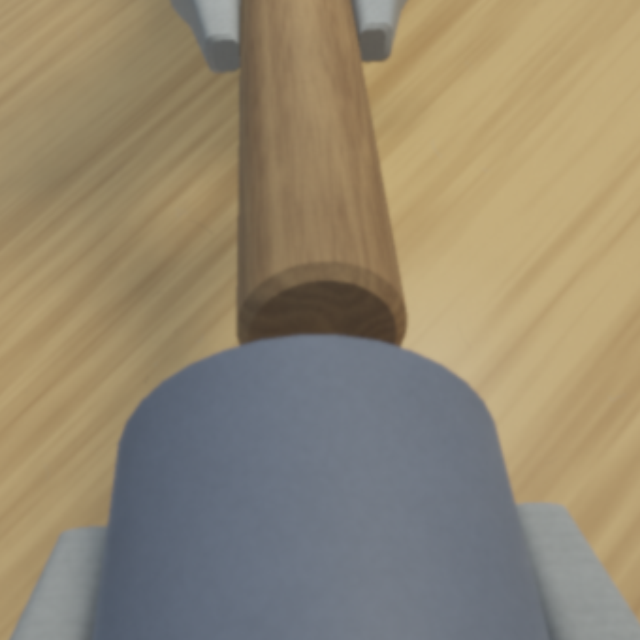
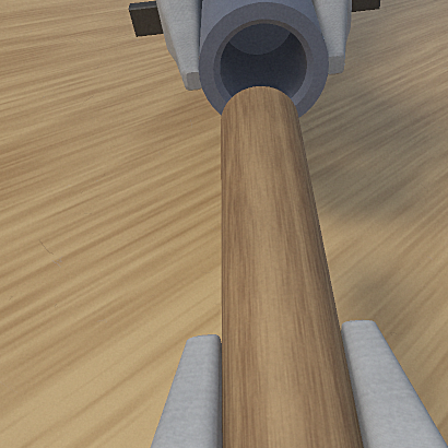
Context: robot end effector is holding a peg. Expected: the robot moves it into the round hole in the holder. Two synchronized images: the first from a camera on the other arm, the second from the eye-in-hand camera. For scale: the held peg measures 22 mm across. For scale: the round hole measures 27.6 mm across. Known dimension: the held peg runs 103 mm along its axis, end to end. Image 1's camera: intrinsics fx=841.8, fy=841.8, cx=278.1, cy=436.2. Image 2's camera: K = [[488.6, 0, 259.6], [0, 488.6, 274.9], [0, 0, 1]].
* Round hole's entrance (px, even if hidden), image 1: [307, 473]
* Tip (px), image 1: [322, 338]
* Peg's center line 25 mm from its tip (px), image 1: [312, 220]
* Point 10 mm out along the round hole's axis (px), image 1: [303, 404]
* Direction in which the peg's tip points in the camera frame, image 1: [0.02, 0.77, -0.64]
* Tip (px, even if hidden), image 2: [259, 120]
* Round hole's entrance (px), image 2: [263, 72]
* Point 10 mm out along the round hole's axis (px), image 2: [265, 88]
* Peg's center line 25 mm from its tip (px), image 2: [264, 174]
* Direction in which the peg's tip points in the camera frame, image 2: [-0.06, -0.75, 0.65]
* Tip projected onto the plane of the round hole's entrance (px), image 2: [255, 79]
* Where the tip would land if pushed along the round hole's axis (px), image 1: [334, 484]
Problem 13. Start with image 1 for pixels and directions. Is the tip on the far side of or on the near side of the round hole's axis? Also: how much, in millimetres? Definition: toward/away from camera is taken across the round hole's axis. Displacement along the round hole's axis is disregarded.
2.3 mm to the far side
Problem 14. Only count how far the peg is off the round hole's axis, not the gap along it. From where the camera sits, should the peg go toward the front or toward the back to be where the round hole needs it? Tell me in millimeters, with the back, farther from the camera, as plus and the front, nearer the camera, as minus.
-2.3 mm
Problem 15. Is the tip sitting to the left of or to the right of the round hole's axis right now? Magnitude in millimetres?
2.8 mm right
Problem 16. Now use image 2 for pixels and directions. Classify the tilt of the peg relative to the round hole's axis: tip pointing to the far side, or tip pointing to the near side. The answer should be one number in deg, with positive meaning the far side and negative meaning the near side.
0
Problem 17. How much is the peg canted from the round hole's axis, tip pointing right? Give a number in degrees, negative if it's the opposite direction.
0
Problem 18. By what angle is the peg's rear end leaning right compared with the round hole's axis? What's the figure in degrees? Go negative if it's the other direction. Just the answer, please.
0
